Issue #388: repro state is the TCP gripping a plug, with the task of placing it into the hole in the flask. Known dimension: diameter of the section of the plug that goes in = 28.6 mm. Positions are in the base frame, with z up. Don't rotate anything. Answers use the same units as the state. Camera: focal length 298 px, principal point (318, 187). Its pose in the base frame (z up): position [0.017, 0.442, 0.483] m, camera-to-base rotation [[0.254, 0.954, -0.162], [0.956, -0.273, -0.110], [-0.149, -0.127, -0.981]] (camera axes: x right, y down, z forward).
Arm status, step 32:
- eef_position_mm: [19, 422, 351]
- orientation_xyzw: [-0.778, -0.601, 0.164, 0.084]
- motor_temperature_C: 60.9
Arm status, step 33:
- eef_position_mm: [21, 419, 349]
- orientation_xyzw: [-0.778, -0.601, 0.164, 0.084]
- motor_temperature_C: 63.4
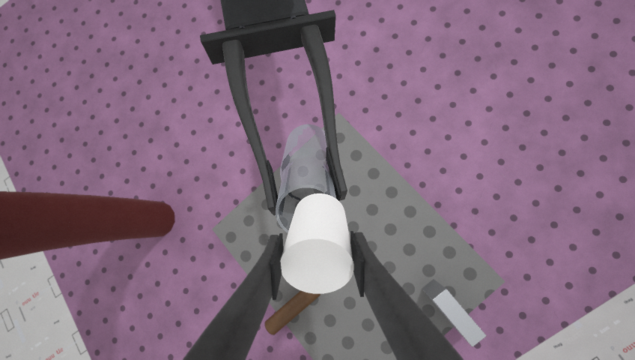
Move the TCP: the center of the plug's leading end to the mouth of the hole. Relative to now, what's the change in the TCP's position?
[-3, -6, 0]

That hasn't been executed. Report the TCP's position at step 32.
[19, 422, 351]

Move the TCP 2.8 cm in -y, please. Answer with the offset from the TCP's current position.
[0, -28, 0]

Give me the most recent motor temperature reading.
63.4 C
